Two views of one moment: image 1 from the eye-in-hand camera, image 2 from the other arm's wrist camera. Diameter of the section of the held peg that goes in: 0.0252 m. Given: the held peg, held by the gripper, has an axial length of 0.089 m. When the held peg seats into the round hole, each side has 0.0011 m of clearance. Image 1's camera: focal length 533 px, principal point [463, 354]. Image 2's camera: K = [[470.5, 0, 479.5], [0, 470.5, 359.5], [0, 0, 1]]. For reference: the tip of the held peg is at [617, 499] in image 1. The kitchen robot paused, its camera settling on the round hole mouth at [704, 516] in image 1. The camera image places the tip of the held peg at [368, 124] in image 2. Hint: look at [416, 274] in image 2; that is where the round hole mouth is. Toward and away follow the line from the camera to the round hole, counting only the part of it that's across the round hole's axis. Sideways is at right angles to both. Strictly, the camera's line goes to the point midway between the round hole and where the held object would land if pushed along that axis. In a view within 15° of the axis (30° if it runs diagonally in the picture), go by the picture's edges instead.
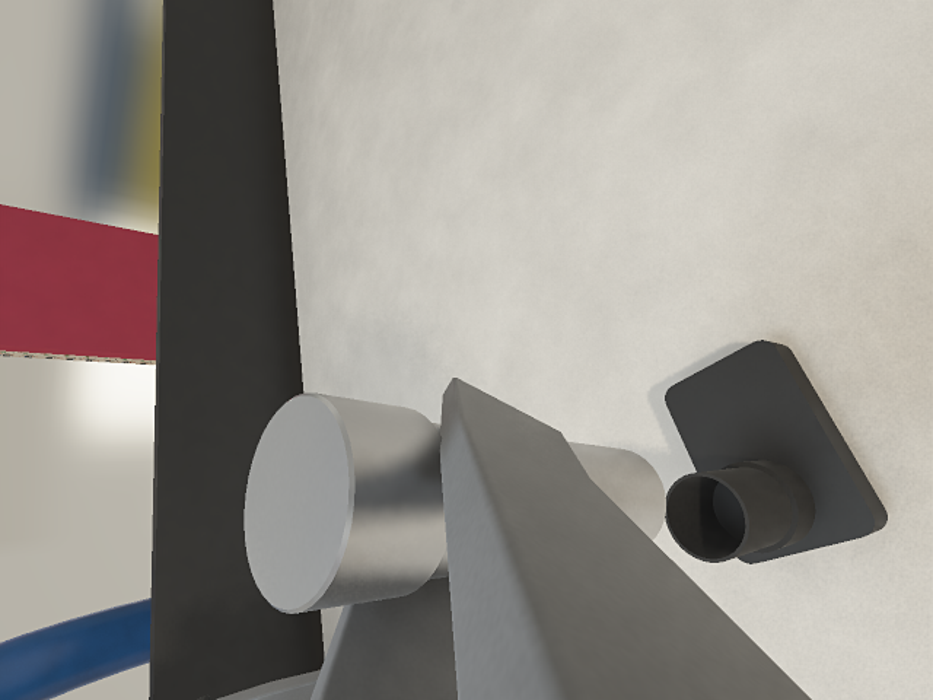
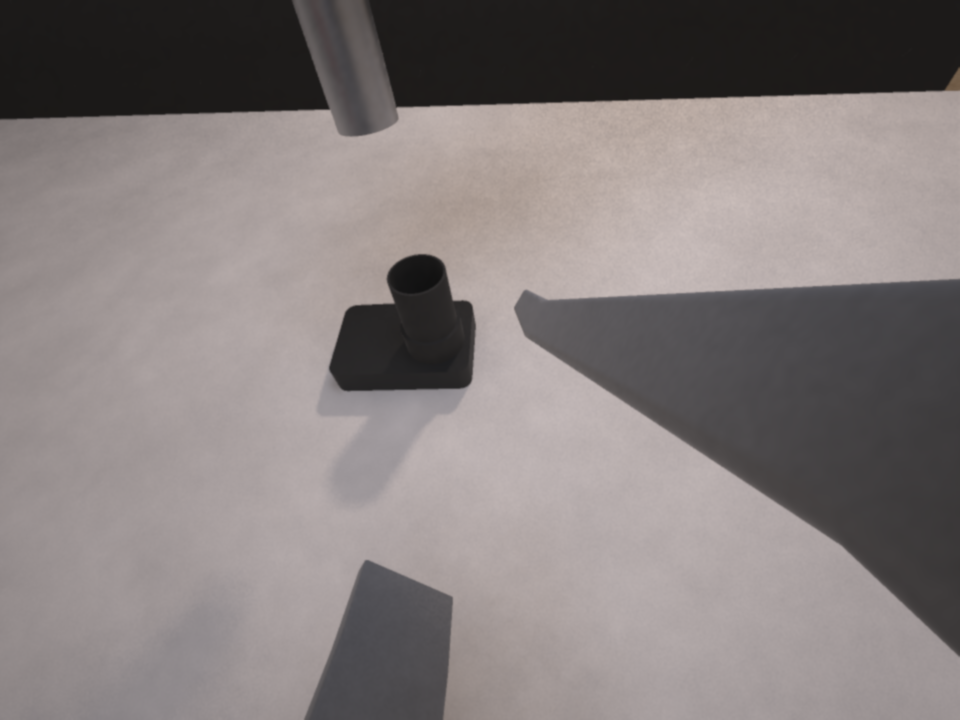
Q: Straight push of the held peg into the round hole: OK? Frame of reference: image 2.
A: No. Swing the held peg's back end 9° toward the camera, pivoting on its leading end. Shift the held peg 1.5 mm right and 17.8 mm toward the camera. Then guide it straight in.
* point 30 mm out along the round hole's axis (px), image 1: [655, 527]
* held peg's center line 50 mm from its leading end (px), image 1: [483, 498]
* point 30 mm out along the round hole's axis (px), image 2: [401, 223]
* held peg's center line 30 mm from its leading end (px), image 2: [342, 36]
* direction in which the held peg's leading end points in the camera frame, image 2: [0.15, 0.70, 0.70]
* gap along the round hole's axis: 66.6 mm
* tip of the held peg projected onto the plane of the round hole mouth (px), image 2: [406, 252]
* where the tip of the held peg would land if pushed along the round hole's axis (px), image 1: [738, 481]
